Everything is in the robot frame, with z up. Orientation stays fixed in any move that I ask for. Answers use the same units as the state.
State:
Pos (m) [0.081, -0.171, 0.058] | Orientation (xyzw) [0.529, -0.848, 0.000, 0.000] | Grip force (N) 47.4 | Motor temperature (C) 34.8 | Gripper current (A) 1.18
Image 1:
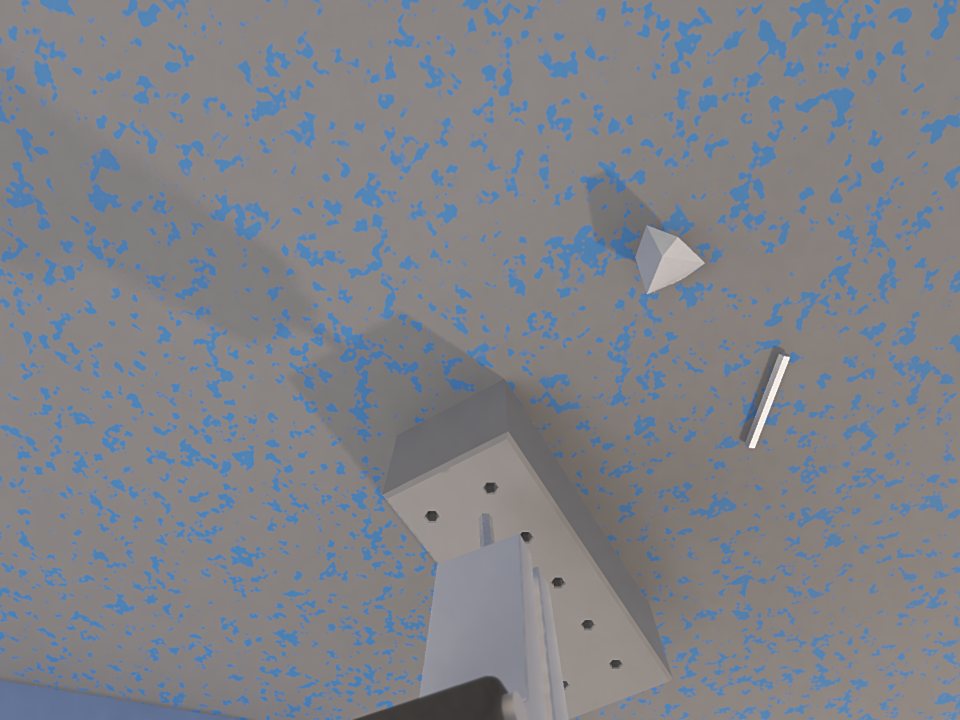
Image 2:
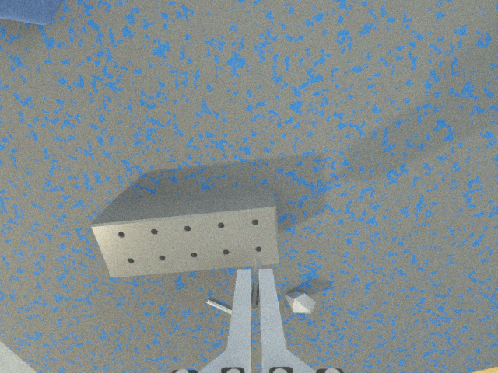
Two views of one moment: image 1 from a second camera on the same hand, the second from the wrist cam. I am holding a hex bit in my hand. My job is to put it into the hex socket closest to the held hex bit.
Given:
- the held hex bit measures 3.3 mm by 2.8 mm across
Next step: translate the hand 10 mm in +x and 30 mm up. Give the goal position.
[0.091, -0.171, 0.088]
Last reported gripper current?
1.18 A
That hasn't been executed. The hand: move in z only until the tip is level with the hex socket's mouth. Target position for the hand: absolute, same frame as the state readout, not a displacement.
[0.081, -0.171, 0.048]
